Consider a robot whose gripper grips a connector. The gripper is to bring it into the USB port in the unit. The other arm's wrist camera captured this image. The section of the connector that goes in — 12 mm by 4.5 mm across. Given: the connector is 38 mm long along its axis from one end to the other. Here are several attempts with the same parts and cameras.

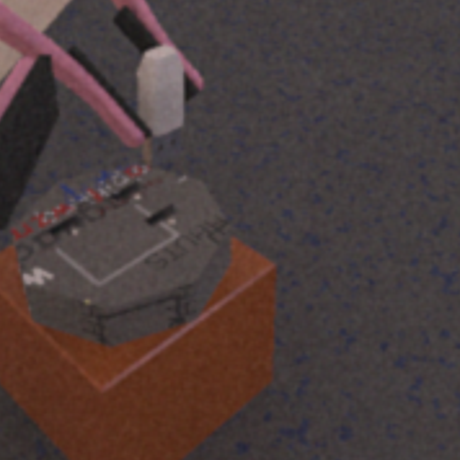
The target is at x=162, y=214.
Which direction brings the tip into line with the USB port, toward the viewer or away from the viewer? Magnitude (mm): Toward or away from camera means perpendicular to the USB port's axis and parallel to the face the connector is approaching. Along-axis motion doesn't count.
away, 1.3 mm

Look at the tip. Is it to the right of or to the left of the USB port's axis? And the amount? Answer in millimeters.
right, 1.2 mm

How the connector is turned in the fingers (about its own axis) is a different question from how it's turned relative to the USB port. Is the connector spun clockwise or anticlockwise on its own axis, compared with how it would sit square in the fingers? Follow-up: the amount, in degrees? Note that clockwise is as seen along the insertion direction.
clockwise, 1°
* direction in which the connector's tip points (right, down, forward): [-0.06, 0.86, 0.51]

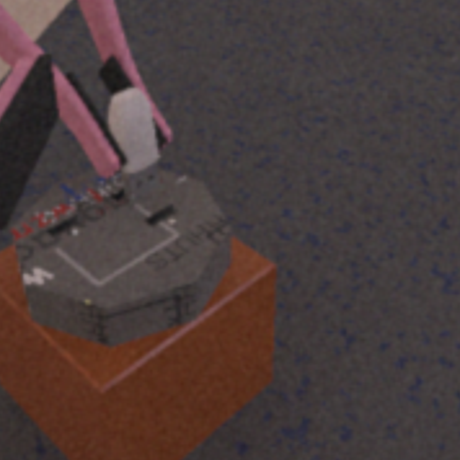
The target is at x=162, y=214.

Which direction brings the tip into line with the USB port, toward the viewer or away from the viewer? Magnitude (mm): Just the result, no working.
toward, 7.1 mm

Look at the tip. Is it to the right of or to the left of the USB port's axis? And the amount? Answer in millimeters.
left, 5.9 mm

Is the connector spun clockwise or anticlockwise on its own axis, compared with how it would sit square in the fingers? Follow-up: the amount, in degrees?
0°
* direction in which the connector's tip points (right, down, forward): [0.07, 0.88, 0.46]

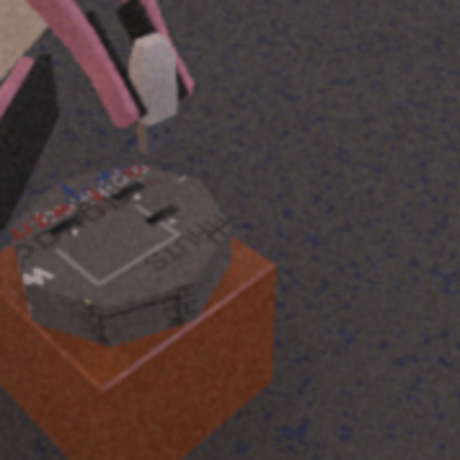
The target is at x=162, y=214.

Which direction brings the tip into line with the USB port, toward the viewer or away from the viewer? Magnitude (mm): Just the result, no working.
0.0 mm

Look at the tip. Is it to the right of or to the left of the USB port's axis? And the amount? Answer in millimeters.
0.0 mm

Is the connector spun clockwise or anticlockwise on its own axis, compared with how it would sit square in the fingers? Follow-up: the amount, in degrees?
0°
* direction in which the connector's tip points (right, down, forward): [-0.02, 0.85, 0.52]

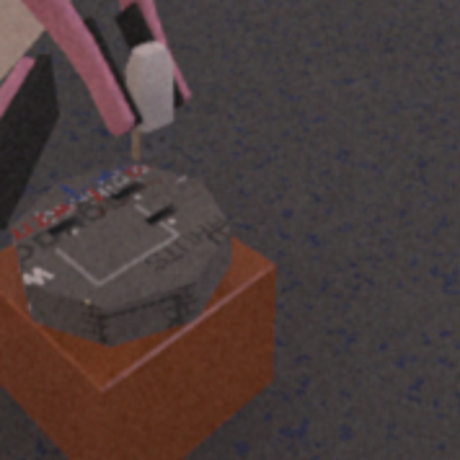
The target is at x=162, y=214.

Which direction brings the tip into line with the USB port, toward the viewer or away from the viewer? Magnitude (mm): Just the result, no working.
away, 1.2 mm

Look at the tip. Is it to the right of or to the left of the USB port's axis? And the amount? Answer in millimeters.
left, 2.1 mm

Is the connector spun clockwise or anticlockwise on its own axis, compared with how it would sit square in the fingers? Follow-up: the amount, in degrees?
clockwise, 3°
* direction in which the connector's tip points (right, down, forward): [-0.06, 0.85, 0.52]

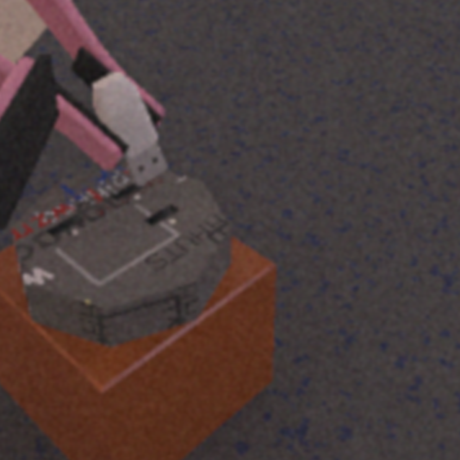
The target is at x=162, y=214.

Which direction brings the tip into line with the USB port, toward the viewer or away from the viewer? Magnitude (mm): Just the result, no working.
toward, 3.6 mm

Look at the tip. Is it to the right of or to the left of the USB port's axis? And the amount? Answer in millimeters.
left, 2.8 mm

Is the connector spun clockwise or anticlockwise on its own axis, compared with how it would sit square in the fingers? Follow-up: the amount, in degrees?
clockwise, 21°
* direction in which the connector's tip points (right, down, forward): [0.29, 0.83, 0.48]

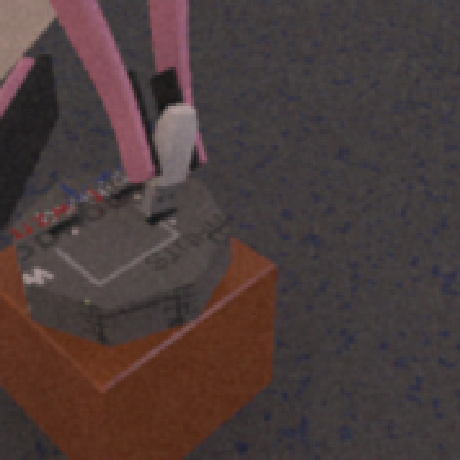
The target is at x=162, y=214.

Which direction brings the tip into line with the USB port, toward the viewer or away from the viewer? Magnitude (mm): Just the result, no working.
toward, 1.4 mm

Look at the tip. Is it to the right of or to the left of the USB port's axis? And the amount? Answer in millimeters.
left, 1.2 mm

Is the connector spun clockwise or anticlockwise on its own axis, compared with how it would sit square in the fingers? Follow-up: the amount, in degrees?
anticlockwise, 3°
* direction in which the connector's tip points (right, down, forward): [-0.25, 0.89, 0.37]

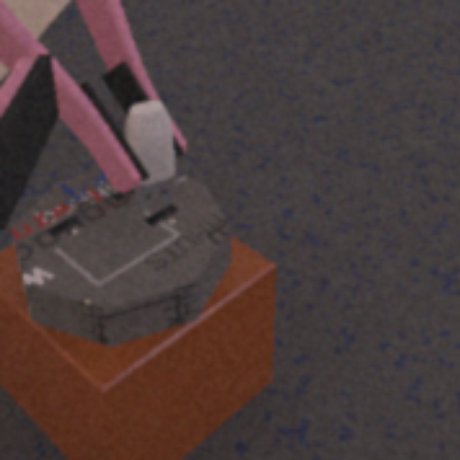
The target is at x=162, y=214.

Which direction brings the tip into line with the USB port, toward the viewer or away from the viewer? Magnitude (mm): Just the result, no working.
away, 3.4 mm

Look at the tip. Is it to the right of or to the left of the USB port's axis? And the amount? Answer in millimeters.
left, 2.1 mm

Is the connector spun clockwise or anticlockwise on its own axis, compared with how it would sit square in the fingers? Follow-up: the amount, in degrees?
clockwise, 29°
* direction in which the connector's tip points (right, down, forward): [-0.01, 0.85, 0.53]

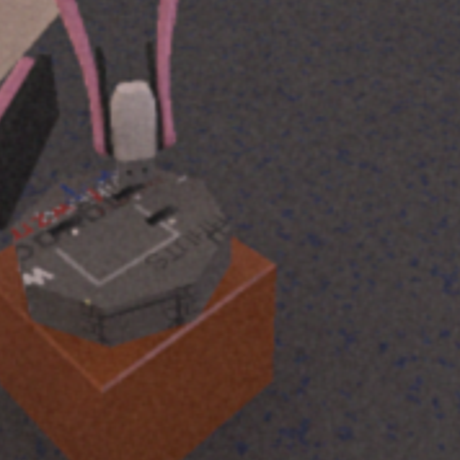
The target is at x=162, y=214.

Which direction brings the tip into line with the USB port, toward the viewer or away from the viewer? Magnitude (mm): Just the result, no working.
toward, 11.4 mm

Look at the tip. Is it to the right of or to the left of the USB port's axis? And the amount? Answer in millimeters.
left, 7.9 mm

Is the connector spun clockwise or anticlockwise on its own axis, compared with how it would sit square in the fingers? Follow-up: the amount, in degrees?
anticlockwise, 6°
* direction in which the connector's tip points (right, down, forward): [-0.06, 0.84, 0.53]
